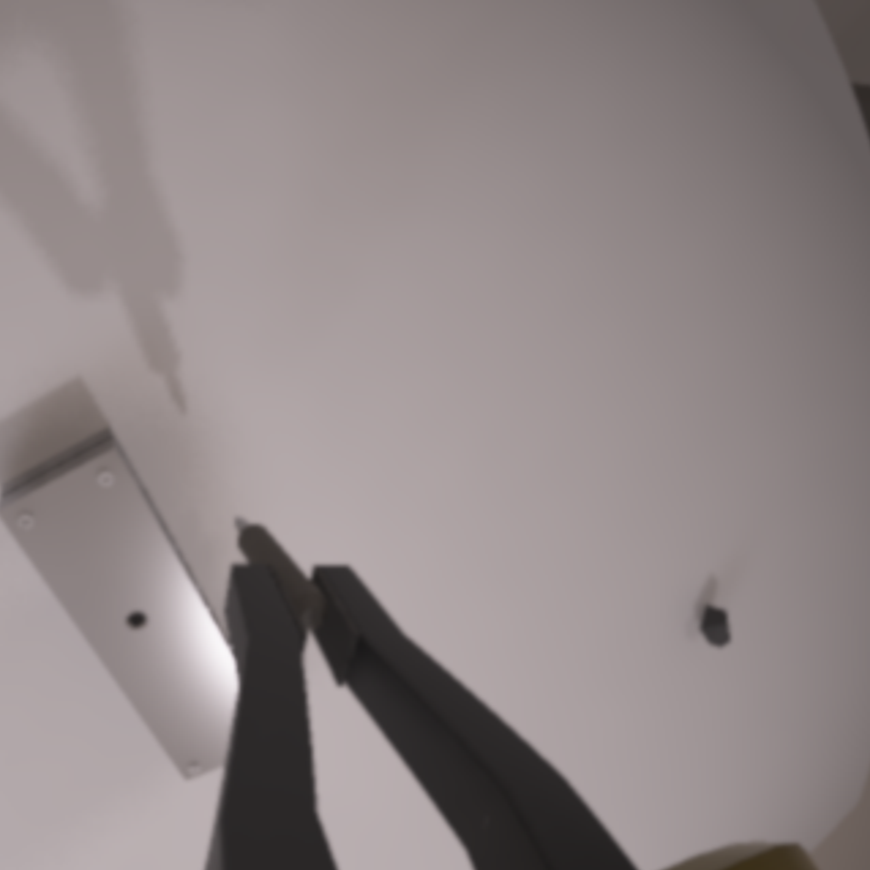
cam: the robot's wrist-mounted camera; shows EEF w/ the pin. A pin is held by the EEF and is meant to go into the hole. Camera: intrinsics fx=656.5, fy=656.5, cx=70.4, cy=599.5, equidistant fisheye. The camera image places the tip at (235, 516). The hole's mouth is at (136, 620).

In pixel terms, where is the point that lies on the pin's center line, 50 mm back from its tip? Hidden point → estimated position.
(307, 611)
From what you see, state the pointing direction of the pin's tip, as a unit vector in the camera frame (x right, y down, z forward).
[-0.04, -0.45, 0.89]
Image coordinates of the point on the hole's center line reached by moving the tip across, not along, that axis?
(139, 634)
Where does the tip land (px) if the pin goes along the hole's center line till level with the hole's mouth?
(229, 505)
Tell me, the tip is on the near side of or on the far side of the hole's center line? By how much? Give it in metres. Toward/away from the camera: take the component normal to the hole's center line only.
near side, 0.0261 m
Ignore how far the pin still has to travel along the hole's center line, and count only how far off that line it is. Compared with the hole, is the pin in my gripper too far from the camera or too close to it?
It's too close to the camera.
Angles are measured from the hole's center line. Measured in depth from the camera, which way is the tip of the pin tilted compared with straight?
Away from the camera
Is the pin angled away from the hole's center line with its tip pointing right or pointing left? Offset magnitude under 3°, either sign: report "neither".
left
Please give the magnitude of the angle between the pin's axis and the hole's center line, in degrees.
7°
